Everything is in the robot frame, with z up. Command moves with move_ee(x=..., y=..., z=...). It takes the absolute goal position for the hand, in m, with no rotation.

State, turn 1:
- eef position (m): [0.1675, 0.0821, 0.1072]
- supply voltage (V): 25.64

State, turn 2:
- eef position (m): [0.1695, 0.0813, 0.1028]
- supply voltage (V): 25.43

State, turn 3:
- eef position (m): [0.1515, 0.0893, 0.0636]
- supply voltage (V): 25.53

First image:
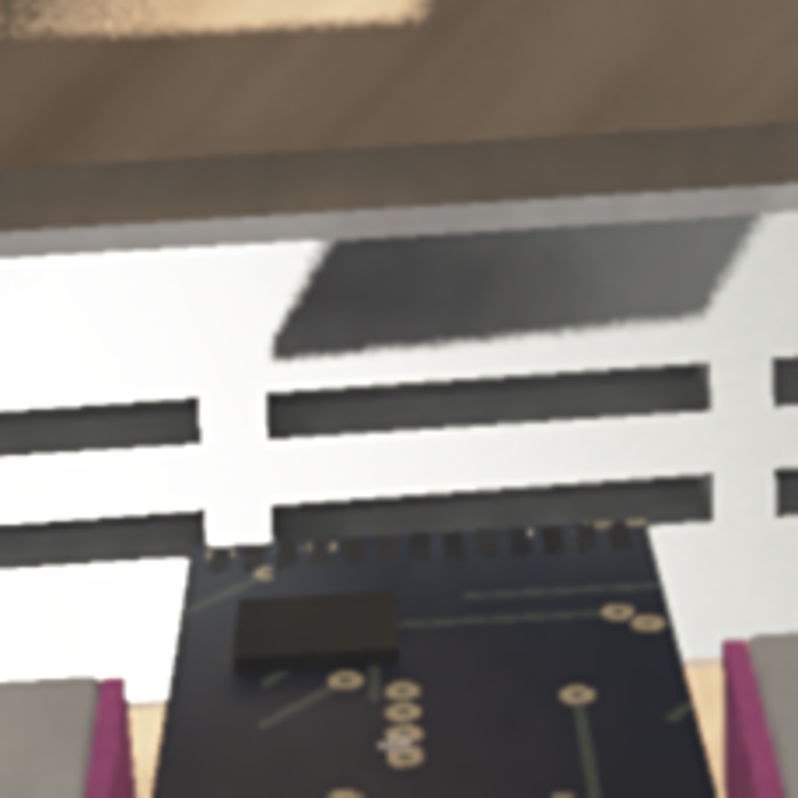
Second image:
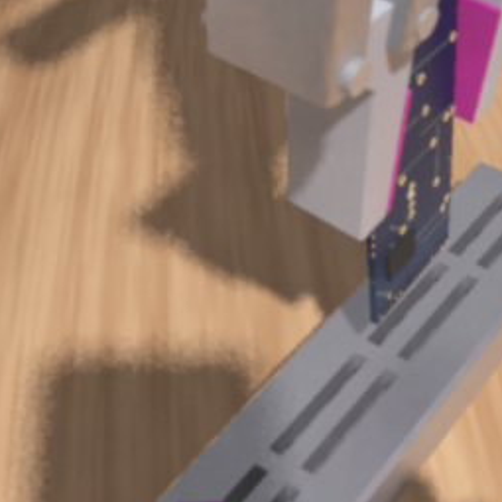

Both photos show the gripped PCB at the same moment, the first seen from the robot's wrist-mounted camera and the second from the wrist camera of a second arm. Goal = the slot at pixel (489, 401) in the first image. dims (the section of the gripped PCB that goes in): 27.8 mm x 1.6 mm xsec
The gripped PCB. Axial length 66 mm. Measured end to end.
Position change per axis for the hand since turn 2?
[-0.0180, 0.0080, -0.0392]
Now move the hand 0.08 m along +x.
move_ee(x=0.2315, y=0.0893, z=0.0636)
